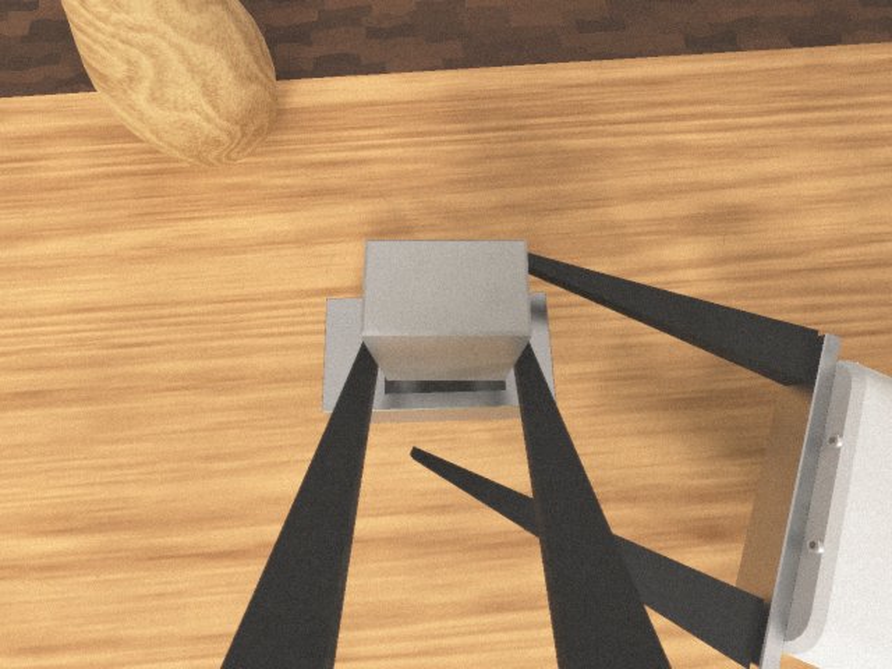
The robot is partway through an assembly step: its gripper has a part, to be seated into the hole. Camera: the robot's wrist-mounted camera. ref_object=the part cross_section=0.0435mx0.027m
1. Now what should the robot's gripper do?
It's lined up and straight, so slide it straight in.
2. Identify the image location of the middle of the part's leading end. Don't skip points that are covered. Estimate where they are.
[446, 346]
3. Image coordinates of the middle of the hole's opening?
[444, 353]
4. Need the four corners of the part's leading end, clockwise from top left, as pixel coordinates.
[392, 314], [499, 314], [501, 378], [390, 378]
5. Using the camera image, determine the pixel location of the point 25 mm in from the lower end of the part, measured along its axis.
[446, 326]
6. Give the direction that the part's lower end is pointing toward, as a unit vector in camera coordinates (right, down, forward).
[0.00, 0.28, 0.96]
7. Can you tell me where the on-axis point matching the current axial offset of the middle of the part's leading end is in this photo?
[444, 348]
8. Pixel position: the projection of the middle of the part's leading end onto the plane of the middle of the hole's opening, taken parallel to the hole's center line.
[446, 351]
